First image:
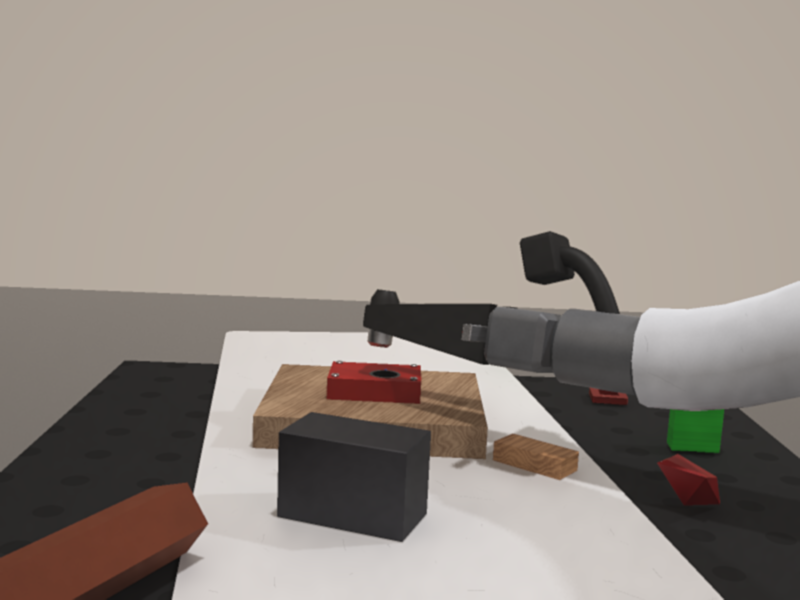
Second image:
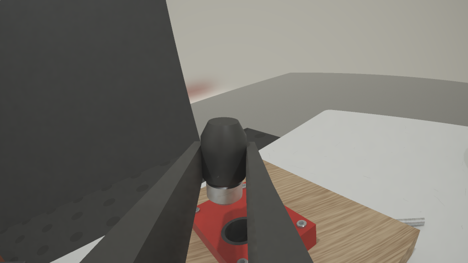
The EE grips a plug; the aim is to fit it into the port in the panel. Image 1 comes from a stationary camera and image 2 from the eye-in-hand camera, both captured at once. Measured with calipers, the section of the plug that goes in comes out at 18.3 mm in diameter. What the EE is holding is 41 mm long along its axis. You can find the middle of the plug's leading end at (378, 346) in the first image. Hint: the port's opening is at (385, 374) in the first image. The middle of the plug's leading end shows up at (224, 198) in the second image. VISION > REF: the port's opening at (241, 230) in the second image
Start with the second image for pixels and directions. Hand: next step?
Swing the plug's rear end 12° left, pivoting on its tip. Move the plug 4.0 mm right and 4.0 mm toward the camera. Then slide it straight in.

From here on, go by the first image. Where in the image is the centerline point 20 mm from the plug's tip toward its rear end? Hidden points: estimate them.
(382, 319)

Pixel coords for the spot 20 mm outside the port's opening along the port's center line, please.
(386, 347)

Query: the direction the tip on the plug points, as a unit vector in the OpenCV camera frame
[-0.14, 0.99, 0.00]

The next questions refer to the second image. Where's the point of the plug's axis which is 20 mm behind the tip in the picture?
(223, 163)

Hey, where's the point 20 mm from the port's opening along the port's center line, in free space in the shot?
(233, 202)

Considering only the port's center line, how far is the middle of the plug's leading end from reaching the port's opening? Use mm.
21.0 mm

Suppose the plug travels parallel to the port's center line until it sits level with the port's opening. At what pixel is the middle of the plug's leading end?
(233, 227)

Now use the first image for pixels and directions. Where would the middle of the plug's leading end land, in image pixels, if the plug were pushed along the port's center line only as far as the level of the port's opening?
(377, 374)

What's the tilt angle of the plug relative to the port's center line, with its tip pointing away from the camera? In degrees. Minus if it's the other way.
-11

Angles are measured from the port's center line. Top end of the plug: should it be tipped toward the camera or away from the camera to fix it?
toward
